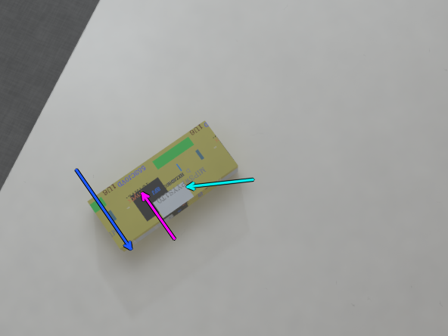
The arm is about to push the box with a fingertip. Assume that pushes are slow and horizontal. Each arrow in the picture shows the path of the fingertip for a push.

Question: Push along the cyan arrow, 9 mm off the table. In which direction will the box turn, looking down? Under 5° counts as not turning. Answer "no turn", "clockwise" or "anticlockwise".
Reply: anticlockwise
